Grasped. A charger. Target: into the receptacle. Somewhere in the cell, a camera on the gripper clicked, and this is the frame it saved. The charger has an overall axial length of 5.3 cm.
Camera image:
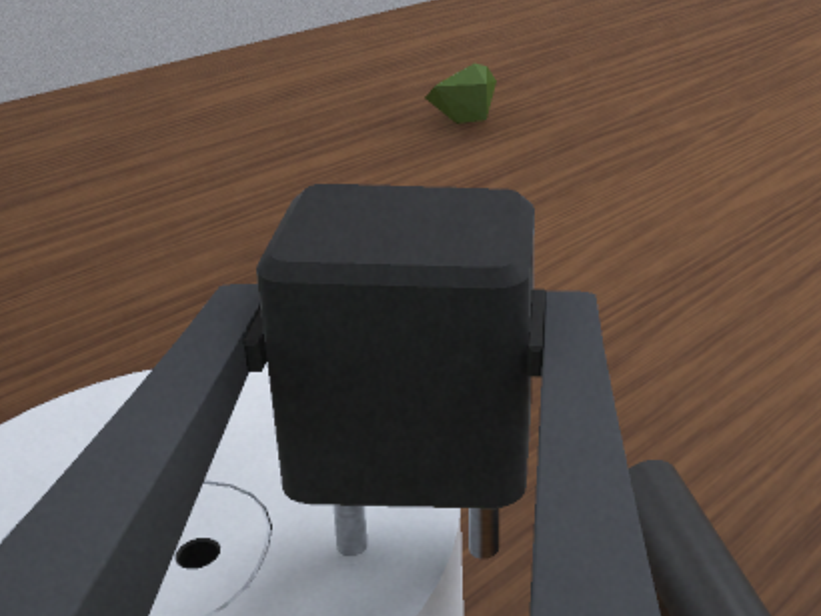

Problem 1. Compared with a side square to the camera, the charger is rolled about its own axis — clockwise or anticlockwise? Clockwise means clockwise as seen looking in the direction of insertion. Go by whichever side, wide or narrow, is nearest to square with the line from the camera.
clockwise
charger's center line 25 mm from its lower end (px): (412, 409)
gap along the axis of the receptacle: 0 mm
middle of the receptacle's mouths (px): (131, 551)
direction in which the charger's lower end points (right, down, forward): [-0.04, 0.89, 0.46]
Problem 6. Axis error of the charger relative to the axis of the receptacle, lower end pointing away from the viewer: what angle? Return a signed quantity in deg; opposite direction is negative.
0
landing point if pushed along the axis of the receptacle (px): (418, 550)
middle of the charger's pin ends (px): (418, 549)
